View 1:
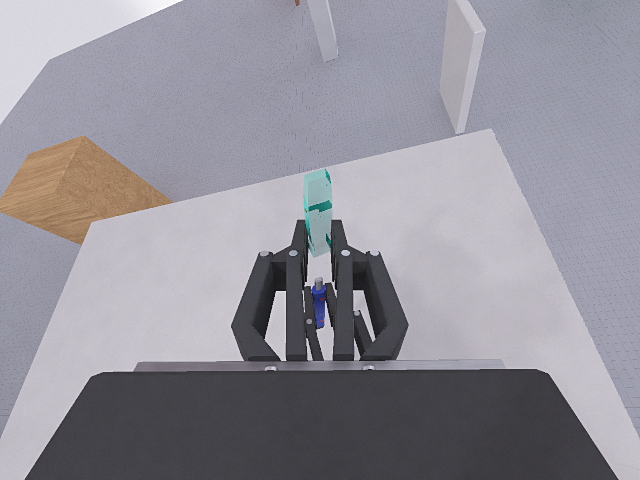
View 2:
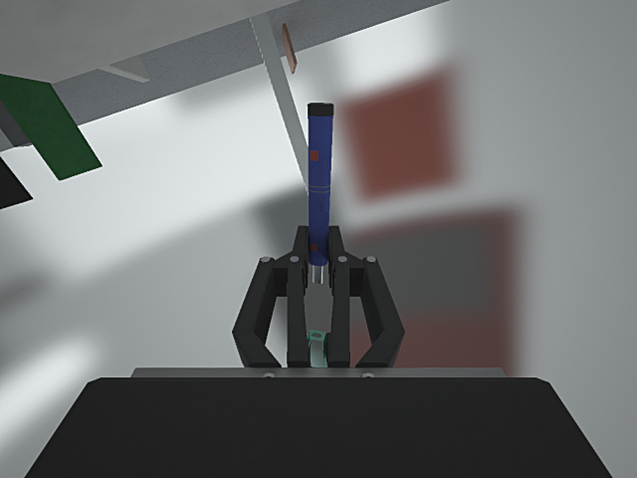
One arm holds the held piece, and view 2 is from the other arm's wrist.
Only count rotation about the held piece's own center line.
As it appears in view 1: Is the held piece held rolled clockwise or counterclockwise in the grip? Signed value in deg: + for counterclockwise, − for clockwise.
24
